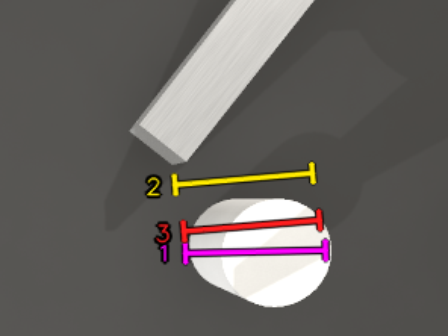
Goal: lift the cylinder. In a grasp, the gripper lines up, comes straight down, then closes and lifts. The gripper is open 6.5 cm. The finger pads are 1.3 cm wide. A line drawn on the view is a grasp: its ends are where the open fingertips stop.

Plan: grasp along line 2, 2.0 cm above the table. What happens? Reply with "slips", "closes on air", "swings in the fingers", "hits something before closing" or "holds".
closes on air
